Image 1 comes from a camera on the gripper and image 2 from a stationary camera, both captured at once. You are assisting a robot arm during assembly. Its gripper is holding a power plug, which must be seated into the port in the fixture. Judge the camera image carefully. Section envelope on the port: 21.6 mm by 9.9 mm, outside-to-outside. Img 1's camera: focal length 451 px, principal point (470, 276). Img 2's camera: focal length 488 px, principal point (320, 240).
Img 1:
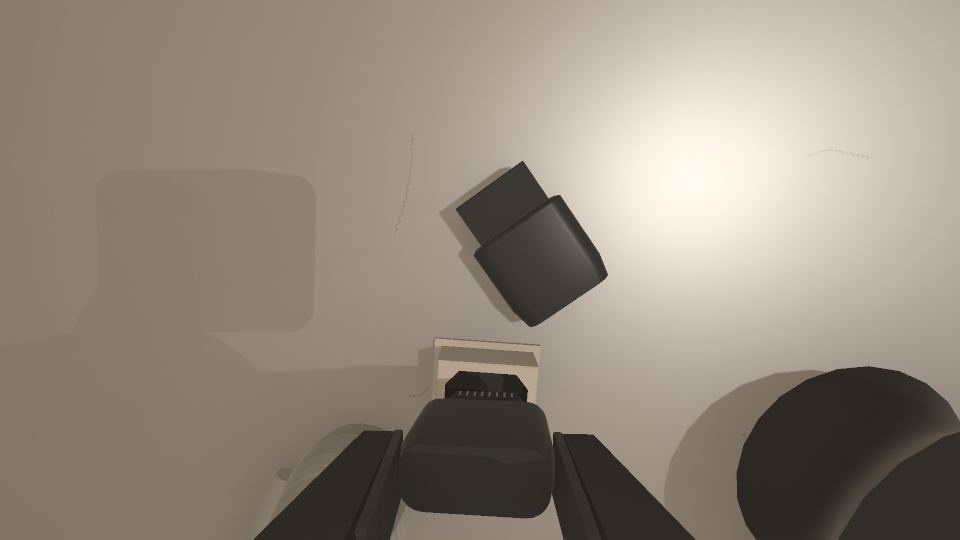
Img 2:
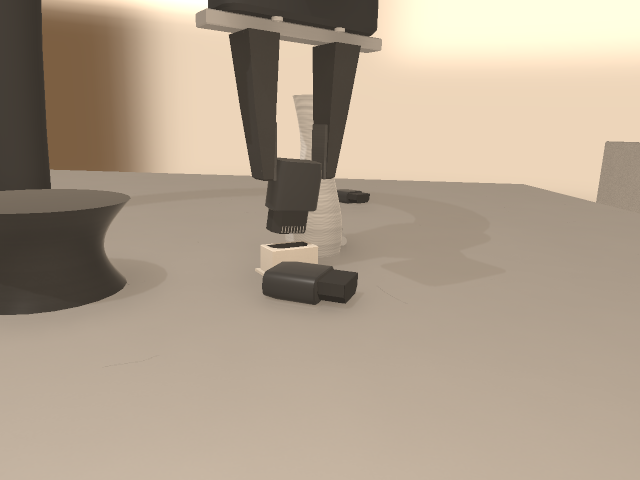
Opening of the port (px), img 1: (486, 390)
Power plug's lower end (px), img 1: (486, 410)
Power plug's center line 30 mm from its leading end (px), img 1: (476, 462)
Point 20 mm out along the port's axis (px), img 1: (487, 426)
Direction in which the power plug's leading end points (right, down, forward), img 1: [0.09, -0.02, 1.00]
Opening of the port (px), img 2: (289, 245)
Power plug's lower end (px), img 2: (287, 231)
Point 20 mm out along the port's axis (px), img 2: (290, 207)
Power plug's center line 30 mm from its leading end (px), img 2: (295, 174)
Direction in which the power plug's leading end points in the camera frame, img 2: [-0.15, 0.95, 0.27]
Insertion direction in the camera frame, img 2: [-0.03, 0.98, 0.22]
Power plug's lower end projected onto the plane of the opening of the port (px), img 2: (287, 244)
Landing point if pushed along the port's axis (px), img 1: (485, 398)
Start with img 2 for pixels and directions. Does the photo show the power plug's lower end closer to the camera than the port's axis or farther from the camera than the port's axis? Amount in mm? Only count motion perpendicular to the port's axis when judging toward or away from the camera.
Farther, 2 mm
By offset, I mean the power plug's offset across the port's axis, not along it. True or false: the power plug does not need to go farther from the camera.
True
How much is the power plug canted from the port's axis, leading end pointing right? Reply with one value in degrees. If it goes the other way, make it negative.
-7
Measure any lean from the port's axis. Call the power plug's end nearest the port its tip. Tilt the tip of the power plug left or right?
Right
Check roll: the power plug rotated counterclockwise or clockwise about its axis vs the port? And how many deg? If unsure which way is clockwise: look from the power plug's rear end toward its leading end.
Counterclockwise, 4°
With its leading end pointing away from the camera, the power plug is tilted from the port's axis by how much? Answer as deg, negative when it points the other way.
+4
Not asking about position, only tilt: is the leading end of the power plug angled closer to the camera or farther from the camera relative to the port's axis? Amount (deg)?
Farther, 4°
